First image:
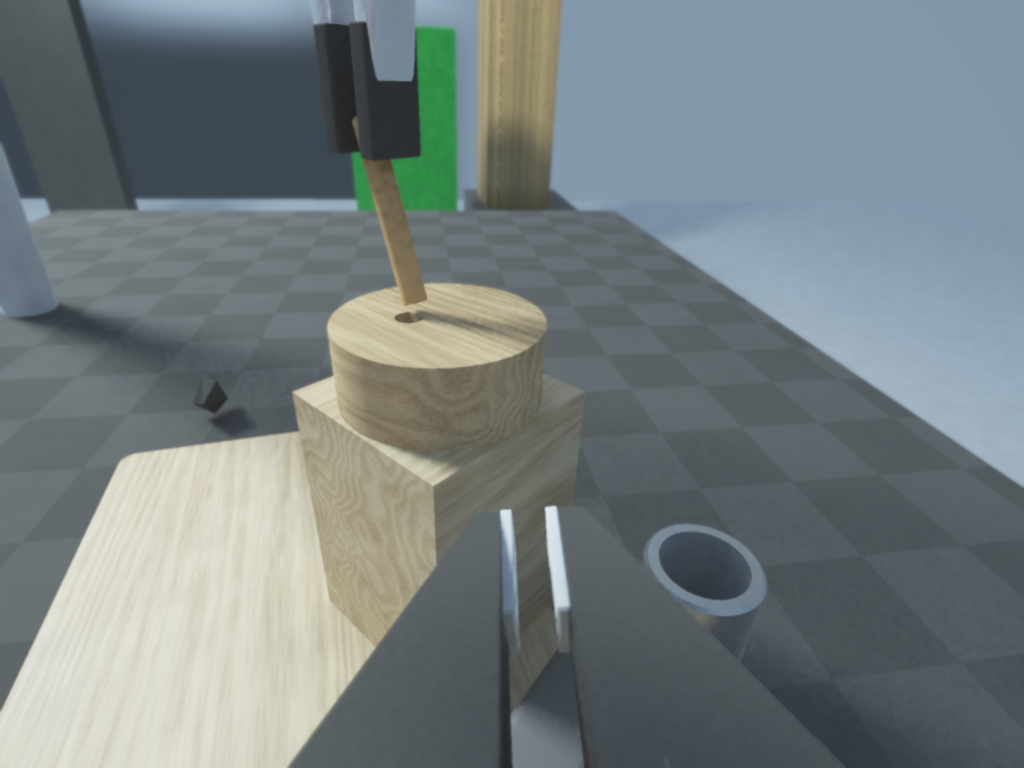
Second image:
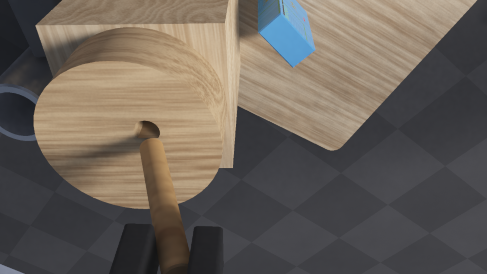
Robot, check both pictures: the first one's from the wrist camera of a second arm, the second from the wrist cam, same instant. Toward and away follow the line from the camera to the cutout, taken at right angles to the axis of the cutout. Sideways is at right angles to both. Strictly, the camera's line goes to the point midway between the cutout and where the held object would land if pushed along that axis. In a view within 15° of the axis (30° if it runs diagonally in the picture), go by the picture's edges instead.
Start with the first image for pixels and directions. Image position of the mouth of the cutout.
(409, 317)
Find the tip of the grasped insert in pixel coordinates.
(415, 302)
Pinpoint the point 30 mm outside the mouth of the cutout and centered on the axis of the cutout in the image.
(404, 223)
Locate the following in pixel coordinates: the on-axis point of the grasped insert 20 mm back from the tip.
(399, 240)
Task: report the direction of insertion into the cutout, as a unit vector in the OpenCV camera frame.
[-0.03, 0.88, 0.48]
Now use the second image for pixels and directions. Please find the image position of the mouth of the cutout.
(146, 131)
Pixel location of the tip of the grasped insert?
(151, 147)
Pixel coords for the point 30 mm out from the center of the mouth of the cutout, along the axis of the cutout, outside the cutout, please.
(125, 189)
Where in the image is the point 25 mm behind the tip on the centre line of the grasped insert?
(161, 193)
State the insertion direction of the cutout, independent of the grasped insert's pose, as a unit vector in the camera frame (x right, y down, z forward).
[0.03, -0.61, 0.79]
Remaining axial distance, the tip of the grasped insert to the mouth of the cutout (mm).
4 mm
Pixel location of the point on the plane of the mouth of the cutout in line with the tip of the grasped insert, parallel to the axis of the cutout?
(153, 140)
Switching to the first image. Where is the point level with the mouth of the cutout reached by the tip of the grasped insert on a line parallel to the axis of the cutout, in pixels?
(416, 312)
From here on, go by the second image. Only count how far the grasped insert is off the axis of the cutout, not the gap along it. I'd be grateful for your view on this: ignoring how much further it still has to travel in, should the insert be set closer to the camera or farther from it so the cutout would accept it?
closer
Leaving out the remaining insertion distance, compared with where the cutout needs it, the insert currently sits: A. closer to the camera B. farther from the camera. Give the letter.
B
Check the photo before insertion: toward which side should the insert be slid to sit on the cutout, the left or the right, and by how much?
The left, 3 mm
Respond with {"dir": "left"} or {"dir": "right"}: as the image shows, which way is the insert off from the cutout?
{"dir": "right"}
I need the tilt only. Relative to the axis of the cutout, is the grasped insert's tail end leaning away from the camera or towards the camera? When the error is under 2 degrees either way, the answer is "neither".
Towards
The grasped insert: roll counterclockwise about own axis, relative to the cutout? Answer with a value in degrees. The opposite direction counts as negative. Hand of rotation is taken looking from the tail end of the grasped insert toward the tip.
-3
